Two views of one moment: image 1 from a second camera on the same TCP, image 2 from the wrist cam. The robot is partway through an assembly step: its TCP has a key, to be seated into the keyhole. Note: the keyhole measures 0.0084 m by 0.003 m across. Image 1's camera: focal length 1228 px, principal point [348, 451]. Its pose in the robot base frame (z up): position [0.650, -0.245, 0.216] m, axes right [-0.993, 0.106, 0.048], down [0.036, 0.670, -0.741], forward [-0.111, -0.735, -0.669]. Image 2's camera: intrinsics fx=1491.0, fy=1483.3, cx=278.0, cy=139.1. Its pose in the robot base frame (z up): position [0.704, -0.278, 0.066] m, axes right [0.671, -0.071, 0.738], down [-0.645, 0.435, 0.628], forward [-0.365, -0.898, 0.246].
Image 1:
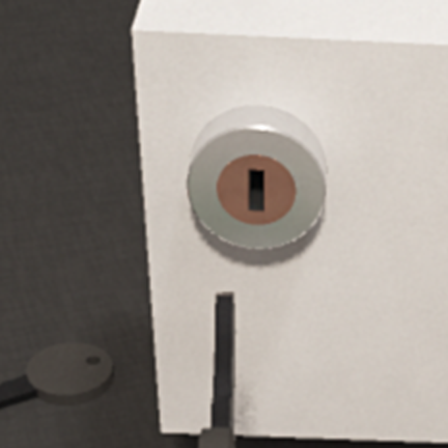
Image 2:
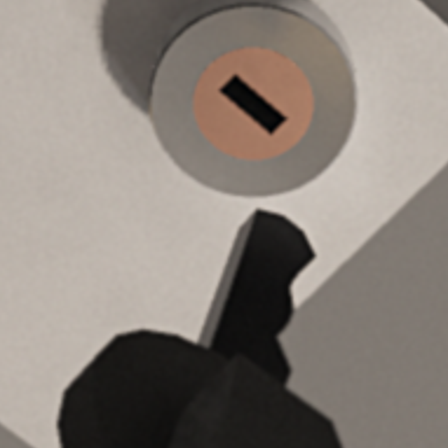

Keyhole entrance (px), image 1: [256, 190]
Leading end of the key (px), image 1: [225, 298]
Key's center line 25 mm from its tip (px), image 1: [222, 417]
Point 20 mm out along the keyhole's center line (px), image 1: [249, 252]
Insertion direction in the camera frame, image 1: [0.00, -0.67, 0.74]
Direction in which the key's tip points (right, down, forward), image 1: [-0.05, -0.75, 0.66]
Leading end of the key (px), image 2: [285, 232]
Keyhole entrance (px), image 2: [253, 104]
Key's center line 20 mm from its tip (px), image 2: [257, 326]
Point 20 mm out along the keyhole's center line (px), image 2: [250, 169]
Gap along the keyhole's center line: 36.4 mm
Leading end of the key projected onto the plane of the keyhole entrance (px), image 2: [283, 101]
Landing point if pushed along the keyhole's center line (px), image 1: [241, 177]
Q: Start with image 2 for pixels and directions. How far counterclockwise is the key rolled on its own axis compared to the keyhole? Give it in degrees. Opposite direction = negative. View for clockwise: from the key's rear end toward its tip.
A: 2.7
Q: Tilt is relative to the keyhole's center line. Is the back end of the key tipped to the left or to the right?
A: left
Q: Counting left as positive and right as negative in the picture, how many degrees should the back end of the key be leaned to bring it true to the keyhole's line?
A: -6.7°
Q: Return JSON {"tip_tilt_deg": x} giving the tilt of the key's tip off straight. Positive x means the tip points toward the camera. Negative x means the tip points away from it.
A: {"tip_tilt_deg": -1.8}
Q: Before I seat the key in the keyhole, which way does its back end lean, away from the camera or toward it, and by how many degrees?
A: Toward the camera, by 1.8 degrees.
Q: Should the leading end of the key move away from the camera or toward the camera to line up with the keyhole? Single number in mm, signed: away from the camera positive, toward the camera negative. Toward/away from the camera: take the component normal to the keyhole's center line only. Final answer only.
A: 0.4
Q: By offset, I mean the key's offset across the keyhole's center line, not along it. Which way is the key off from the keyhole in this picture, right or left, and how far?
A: Right, 3.5 mm
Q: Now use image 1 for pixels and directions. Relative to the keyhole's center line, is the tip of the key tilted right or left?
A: Left
